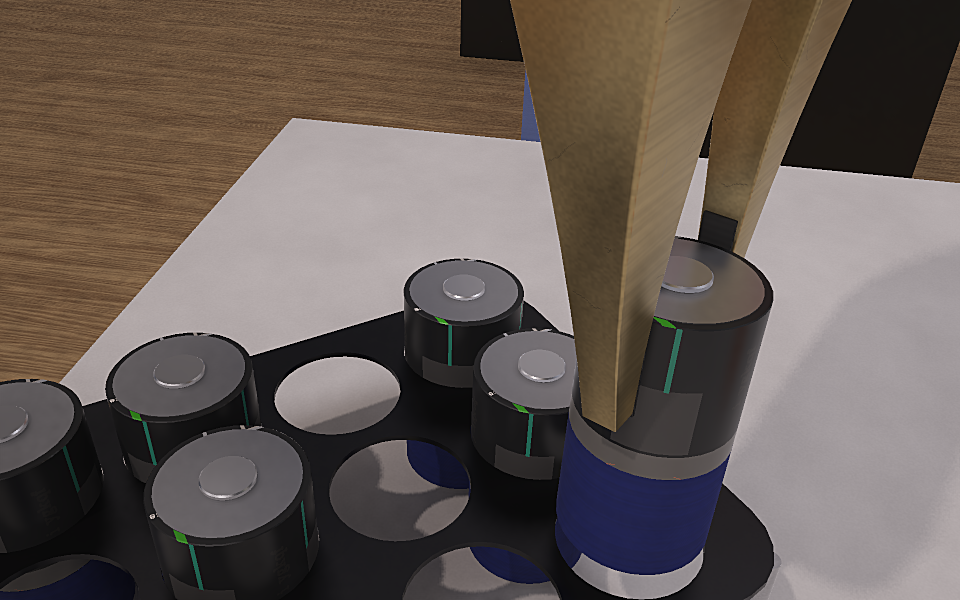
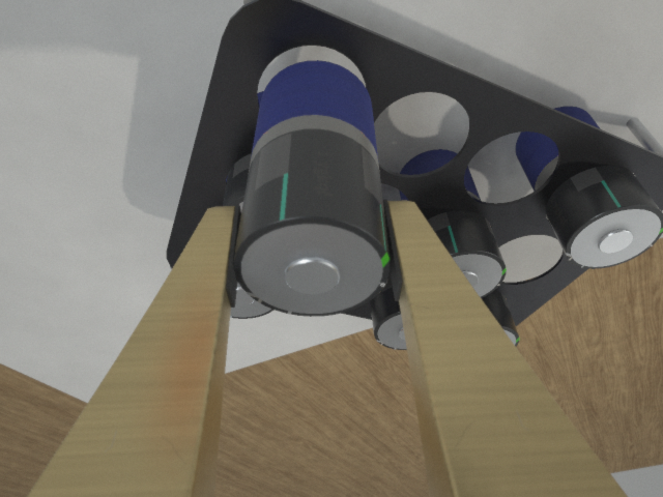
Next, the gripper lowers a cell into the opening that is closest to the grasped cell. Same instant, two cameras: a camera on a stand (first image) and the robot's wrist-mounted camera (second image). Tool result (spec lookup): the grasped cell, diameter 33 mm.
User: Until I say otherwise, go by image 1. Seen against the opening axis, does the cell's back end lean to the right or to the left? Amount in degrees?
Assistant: 0°
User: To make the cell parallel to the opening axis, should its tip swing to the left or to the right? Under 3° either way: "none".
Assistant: none
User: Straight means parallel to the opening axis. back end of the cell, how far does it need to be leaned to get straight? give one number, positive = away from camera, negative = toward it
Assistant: -2°
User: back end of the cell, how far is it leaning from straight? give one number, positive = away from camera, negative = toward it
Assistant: +2°
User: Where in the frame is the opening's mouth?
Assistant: [629, 535]
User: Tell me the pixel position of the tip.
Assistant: [631, 515]
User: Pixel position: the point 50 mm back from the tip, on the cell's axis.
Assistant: [669, 327]
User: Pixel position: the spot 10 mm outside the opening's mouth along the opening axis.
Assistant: [635, 505]
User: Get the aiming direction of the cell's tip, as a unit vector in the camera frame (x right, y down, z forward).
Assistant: [-0.05, 0.84, 0.54]
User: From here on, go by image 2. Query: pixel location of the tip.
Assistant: [316, 113]
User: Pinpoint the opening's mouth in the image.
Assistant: [312, 99]
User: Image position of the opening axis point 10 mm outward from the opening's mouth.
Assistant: [312, 117]
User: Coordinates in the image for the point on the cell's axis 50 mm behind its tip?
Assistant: [313, 236]
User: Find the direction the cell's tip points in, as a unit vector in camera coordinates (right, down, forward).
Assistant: [-0.01, -0.75, 0.66]
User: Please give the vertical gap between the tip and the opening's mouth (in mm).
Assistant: 8 mm
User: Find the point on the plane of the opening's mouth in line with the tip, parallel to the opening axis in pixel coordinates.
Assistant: [315, 99]
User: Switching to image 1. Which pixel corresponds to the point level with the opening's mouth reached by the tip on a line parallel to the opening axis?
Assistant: [626, 538]
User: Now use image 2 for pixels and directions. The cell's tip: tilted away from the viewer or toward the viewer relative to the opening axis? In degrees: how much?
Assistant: 0°
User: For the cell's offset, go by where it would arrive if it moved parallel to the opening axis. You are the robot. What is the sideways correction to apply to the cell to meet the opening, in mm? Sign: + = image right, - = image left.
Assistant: -1 mm
